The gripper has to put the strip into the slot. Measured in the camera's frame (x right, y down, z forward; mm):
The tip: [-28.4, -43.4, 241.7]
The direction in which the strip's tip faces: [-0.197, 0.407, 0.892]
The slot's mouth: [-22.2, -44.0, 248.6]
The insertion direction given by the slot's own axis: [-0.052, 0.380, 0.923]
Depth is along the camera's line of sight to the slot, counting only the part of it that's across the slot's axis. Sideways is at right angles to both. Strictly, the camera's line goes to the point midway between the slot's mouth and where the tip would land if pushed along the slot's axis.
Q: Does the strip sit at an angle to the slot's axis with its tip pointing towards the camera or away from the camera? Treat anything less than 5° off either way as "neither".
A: neither

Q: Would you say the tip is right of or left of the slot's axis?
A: left

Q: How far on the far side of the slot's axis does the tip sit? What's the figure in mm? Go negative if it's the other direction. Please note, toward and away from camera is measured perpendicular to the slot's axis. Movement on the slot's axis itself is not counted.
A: -2.5

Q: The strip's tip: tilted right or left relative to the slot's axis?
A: left
